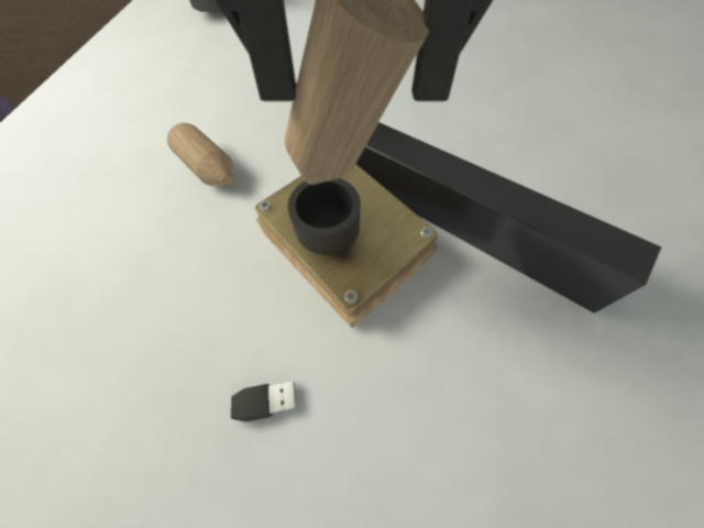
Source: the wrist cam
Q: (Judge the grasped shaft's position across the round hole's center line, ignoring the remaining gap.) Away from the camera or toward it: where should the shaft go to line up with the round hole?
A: Away from it
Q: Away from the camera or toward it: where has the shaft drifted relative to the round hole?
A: Toward it
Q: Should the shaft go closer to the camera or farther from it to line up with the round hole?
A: Farther
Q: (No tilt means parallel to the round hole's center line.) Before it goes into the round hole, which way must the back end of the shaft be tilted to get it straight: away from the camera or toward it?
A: The back end must be tilted 6° away from the camera.
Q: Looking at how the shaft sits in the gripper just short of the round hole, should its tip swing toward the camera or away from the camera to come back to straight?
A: Its tip should swing 6° toward the camera.
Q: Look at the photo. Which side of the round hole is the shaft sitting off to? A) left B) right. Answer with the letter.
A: A
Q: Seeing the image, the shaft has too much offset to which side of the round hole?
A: The left
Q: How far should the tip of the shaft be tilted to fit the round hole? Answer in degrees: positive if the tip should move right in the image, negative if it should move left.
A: +21°
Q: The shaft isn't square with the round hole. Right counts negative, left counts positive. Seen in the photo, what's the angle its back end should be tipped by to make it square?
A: 21°
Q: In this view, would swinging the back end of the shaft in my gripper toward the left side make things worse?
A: No
